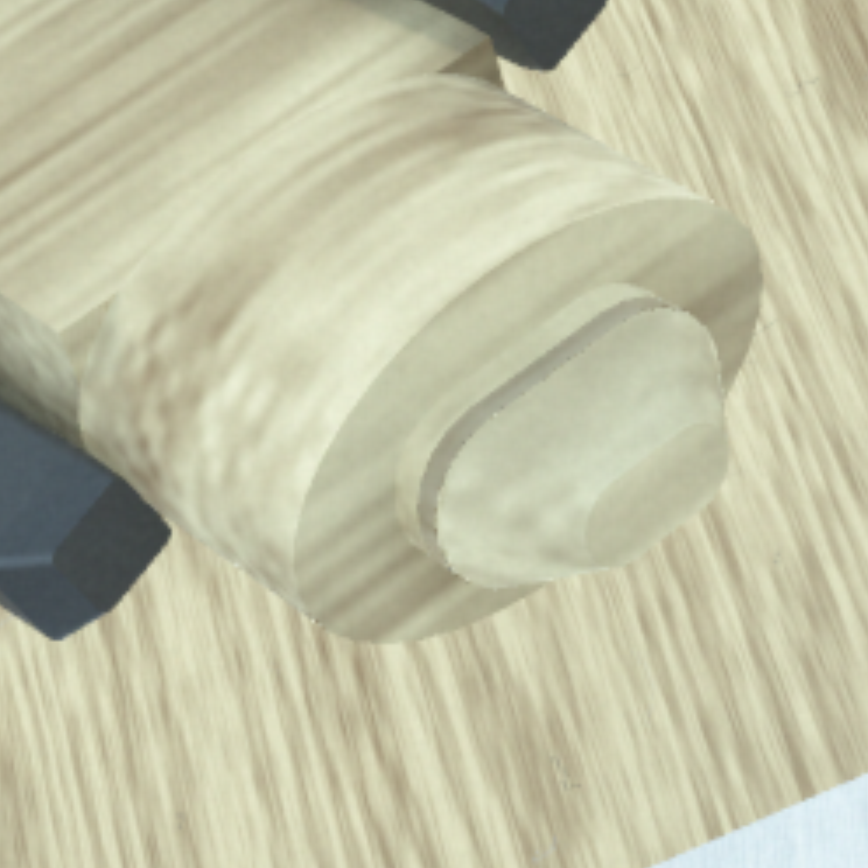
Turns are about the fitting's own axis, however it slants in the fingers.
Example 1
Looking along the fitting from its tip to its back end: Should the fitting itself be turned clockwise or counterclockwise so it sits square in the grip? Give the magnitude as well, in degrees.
18° counterclockwise
